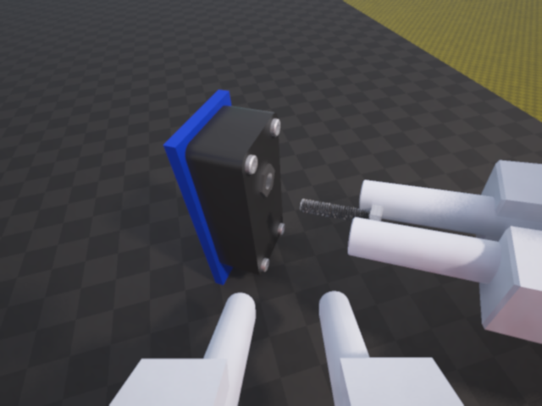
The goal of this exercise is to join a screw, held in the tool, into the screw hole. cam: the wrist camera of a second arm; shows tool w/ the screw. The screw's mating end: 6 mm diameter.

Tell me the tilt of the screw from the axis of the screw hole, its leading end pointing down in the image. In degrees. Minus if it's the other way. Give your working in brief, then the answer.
Leading end at [301, 205]
30 mm back along its center line: [376, 218]
If it were straight, that would be at [375, 222]
The difference has a component of 3.8 px up in the image
At about 2.57 px/mm, that's 3.8 / 2.57 = 1.5 mm
Its tail end leans asin(1.5 / 30) = 3° that way, so its leading end points down in the image
Answer: 3
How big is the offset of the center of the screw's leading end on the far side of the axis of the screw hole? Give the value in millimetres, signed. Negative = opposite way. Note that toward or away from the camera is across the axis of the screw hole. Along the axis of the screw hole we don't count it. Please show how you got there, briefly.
Leading end at [301, 205], screw hole at [268, 181]
Gap along the axis ≈ 16.0 mm
Pushed straight in, it lands at [266, 197]
Its miss has a component of 0.7 px farther from the camera
Scale that way ≈ 0.72 px/mm
Offset = 0.7 / 0.72 = 1.0 mm
Answer: 1.0
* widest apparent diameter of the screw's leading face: 14 px
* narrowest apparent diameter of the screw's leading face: 3 px
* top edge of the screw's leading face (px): [303, 198]
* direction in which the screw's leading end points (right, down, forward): [-0.93, -0.18, 0.31]
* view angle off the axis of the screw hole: 72°
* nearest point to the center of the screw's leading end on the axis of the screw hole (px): [305, 188]
